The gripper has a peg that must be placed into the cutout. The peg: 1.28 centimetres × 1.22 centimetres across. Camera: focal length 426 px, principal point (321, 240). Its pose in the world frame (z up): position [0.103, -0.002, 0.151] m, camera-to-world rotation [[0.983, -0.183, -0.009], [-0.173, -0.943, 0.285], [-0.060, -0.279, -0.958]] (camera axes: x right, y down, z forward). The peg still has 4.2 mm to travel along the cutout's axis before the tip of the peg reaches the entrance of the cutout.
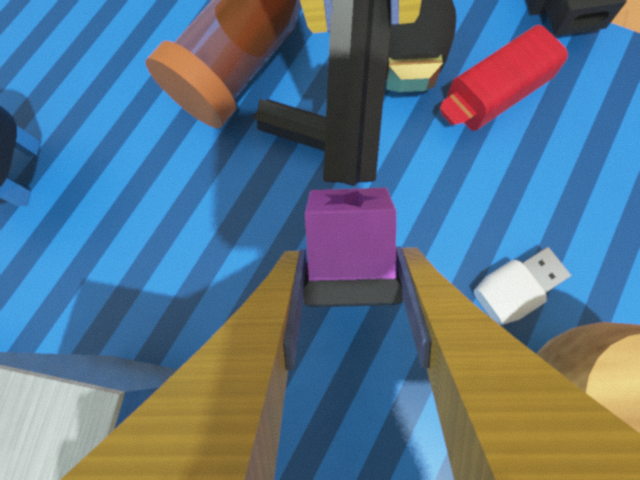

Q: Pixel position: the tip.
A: (347, 180)
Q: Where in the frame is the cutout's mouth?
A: (349, 198)
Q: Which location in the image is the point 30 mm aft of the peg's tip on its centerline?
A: (357, 41)
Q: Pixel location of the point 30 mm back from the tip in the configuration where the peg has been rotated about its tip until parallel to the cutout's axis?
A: (344, 42)
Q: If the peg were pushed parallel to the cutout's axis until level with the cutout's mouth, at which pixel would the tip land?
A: (347, 197)
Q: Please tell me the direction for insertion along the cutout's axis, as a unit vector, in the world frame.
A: [-0.13, -0.78, -0.61]
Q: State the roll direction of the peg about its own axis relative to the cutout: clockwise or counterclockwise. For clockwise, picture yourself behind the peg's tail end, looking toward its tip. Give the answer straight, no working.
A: clockwise
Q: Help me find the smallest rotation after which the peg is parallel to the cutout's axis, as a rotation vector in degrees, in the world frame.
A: [-1, -3, 4]
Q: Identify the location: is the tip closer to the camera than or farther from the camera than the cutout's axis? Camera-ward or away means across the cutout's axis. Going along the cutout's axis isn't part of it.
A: farther
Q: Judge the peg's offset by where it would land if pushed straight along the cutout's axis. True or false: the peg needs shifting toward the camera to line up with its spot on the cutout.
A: True
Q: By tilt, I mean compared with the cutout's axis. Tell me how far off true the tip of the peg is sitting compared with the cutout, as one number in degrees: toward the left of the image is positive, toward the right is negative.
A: 5.3°
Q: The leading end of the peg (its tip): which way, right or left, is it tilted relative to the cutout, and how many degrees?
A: Left, 5.3°
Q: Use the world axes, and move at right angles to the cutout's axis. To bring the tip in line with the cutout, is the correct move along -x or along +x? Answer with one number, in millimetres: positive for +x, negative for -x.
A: 0
